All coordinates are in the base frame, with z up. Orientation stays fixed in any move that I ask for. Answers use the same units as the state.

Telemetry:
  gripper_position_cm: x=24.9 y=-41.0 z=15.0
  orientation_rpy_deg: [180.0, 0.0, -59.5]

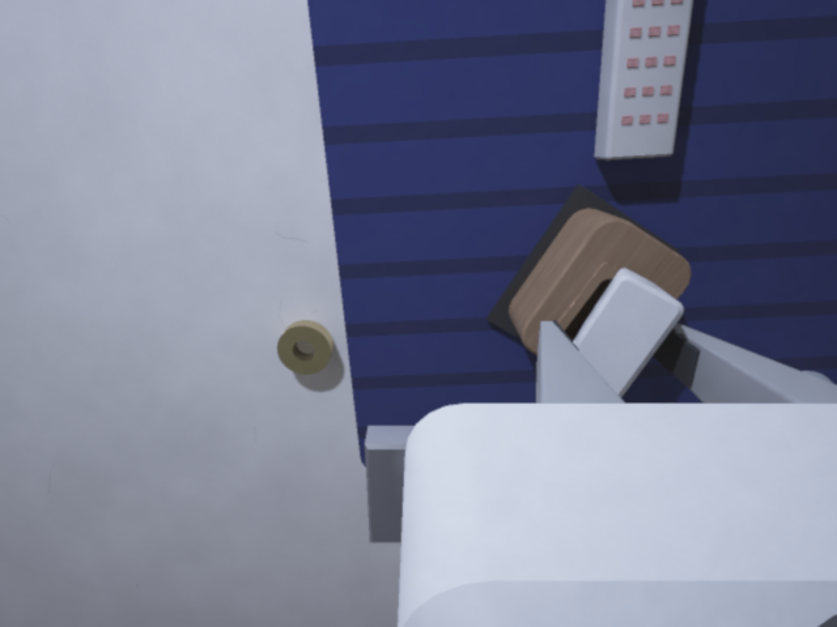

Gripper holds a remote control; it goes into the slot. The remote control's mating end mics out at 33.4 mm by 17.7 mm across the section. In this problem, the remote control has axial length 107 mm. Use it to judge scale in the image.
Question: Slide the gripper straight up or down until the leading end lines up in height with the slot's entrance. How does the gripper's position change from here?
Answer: x=0.0 y=0.0 z=-0.4
